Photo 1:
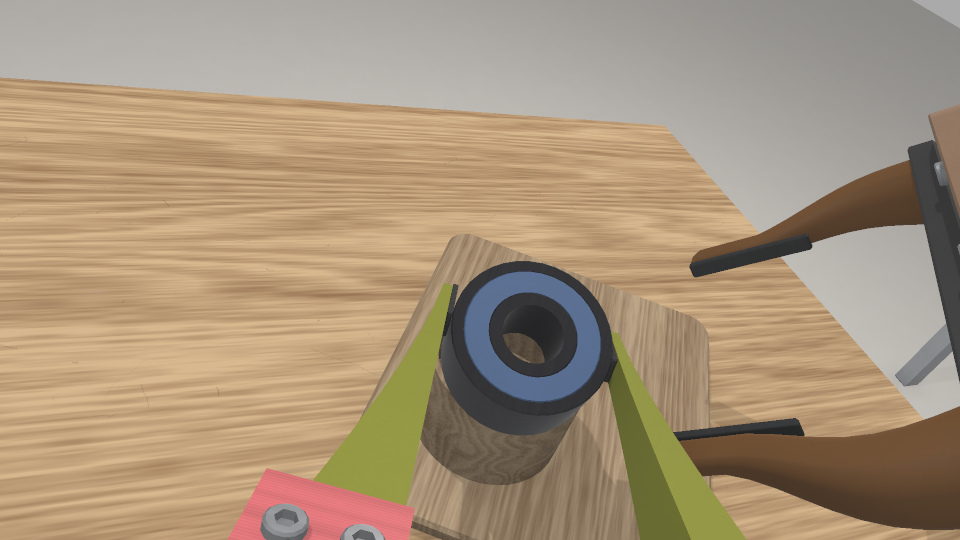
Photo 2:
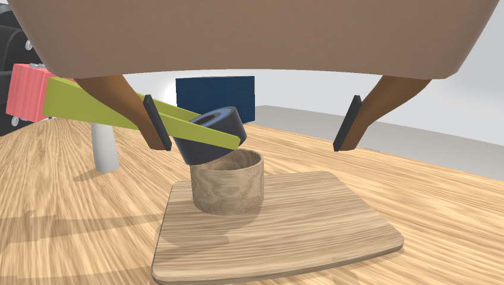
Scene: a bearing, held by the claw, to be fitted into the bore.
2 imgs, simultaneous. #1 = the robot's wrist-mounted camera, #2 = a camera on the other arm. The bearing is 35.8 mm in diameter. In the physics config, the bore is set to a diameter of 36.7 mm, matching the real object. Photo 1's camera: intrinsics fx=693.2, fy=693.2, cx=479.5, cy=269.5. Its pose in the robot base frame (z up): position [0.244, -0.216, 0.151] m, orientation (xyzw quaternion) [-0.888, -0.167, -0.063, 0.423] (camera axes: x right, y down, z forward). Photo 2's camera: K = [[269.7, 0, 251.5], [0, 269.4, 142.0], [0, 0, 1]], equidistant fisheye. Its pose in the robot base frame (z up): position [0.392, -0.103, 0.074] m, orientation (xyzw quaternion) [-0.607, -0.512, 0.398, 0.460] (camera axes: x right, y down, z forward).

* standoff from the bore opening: 6 mm
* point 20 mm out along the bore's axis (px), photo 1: [536, 302]
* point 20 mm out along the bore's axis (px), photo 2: [225, 121]
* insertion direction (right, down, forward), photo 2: [0.01, 0.97, 0.26]
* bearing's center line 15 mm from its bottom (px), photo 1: [532, 334]

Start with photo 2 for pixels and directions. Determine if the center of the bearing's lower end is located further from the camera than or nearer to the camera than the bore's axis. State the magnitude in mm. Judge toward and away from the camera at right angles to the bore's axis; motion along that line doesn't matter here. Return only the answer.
nearer, 1 mm
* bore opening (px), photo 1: [511, 359]
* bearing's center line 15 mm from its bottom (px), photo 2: [203, 121]
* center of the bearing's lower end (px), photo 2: [215, 147]
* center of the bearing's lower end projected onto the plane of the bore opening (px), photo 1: [508, 376]
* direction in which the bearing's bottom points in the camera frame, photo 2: [0.35, 0.88, 0.33]
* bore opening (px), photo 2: [226, 158]
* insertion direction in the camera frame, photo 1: [-0.25, 0.73, 0.63]
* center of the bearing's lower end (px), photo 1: [516, 359]

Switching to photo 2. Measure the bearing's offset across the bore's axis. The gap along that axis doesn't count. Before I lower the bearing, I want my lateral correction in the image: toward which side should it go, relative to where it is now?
The right.

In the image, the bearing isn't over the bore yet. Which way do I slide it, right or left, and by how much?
Right, 6 mm

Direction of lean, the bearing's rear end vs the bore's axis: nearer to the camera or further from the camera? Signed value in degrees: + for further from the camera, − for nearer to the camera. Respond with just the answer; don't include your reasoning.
-3

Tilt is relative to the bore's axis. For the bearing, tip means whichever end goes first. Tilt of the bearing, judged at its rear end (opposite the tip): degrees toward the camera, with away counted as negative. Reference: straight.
3°
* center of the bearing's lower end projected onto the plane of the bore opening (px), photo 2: [215, 158]

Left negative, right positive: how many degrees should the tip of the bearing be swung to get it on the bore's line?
-20°

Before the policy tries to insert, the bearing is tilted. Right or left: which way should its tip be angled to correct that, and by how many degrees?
Left, 20 degrees
